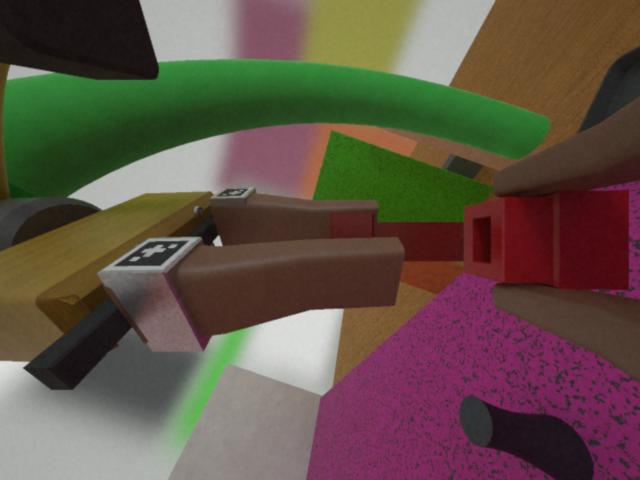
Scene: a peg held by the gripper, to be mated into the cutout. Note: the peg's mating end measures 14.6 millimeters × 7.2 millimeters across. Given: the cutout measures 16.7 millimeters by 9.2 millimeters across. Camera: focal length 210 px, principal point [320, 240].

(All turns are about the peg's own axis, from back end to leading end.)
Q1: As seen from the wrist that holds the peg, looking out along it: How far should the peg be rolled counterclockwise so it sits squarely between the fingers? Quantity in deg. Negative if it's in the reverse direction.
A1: -31
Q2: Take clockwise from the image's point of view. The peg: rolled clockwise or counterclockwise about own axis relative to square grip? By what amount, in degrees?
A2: 31° counterclockwise
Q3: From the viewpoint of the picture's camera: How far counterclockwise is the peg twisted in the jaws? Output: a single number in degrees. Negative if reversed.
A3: 31
